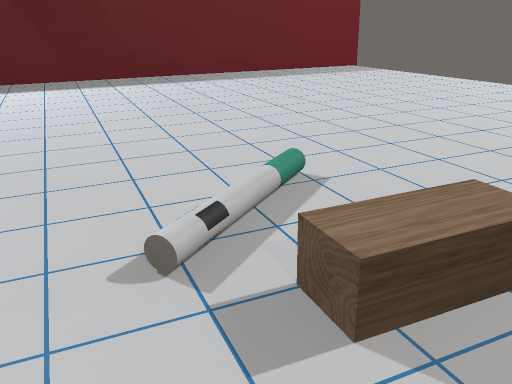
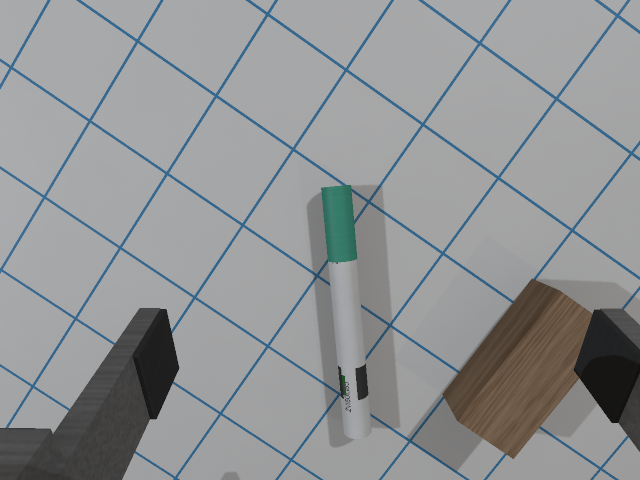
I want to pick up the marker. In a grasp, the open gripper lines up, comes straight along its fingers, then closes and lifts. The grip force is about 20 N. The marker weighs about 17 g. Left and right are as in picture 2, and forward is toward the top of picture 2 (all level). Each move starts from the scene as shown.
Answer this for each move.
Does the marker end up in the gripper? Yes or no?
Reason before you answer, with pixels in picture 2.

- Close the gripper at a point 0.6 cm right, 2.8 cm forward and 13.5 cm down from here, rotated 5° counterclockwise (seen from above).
Open fingertips: (277, 208) and (446, 191)
Their height above the table: 0.9 cm
Way in: clear.
The fingers overlap it by 1.1 cm from their tips.
Width at the pads: 1.6 cm
Once gripped, the pads press on it about 10° from head-on.
Weight: about 17 g
Center of mass: (347, 312)
The pads can hold that.
Answer: Yes

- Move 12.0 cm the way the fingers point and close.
Open fingertips: (256, 175) and (446, 174)
Their height above the table: 3.1 cm
Way in: clear.
Between the pads: nothing. They close 3.6 cm to the side of it.
Answer: No

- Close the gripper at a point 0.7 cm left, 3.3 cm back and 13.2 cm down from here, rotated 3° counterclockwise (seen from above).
Open fingertips: (253, 317) and (420, 309)
Their height above the table: 1.2 cm
Way in: clear.
The fingers overlap it by 0.7 cm from their tips.
Width at the pads: 1.5 cm
Once gripped, the pads press on it about 10° from head-on.
Weight: about 17 g
Center of mass: (347, 312)
The pads can hold that.
Answer: Yes

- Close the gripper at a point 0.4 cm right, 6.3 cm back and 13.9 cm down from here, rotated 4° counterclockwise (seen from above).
Open fingertips: (275, 365) and (434, 356)
Their height above the table: 0.5 cm
Way in: clear.
The fingers overlap it by 1.5 cm from their tips.
Width at the pads: 1.5 cm
Once gripped, the pads press on it head-on.
Weight: about 17 g
Center of mass: (347, 312)
The pads can hold that.
Answer: Yes

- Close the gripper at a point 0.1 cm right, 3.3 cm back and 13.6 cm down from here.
Open fingertips: (268, 311) and (431, 311)
Their height above the table: 0.7 cm
Way in: clear.
The fingers overlap it by 1.2 cm from their tips.
Width at the pads: 1.6 cm
Once gripped, the pads press on it head-on.
Weight: about 17 g
Center of mass: (347, 312)
The pads can hold that.
Answer: Yes
